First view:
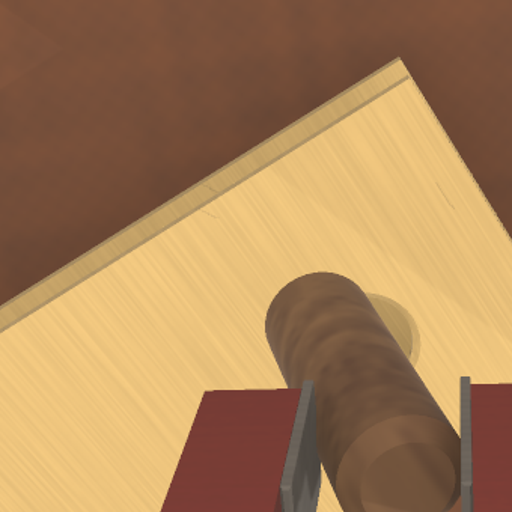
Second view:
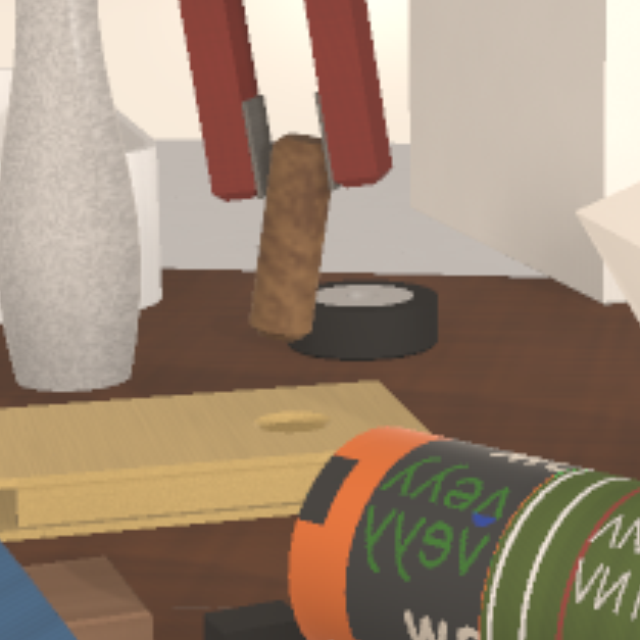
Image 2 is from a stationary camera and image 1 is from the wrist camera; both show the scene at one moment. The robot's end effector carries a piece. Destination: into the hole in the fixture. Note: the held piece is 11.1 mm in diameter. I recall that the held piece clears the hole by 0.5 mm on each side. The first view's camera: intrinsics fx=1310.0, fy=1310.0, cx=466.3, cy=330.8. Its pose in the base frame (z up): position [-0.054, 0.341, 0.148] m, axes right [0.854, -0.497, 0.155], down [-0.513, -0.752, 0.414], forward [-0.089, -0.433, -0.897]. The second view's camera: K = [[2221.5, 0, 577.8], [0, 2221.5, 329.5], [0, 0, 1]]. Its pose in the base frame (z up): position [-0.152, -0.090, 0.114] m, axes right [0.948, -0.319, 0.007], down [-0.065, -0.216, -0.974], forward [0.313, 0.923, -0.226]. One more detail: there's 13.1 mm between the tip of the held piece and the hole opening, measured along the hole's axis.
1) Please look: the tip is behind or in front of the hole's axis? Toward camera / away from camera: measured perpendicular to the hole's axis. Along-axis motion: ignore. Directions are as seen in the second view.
behind
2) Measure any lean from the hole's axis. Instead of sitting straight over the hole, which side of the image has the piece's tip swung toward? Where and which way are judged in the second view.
Left
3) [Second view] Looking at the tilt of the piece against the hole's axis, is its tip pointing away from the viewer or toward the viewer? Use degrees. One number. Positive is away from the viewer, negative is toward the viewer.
2
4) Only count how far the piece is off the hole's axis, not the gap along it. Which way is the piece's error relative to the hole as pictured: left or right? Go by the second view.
Left
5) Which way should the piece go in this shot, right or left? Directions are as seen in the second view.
It should go right.
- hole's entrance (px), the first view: (362, 347)
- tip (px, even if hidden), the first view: (315, 316)
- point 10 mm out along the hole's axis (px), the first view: (369, 386)
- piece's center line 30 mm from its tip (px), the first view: (390, 453)
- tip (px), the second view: (279, 334)
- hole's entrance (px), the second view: (292, 421)
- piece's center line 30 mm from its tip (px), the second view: (301, 170)
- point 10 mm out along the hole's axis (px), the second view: (291, 366)
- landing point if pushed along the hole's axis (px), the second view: (281, 405)
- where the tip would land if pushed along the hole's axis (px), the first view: (309, 269)
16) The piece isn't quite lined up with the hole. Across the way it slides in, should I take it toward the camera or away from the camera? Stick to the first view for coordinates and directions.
away
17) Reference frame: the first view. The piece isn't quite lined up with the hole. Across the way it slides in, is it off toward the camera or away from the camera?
toward
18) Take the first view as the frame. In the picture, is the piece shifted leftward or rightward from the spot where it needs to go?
It's shifted leftward.
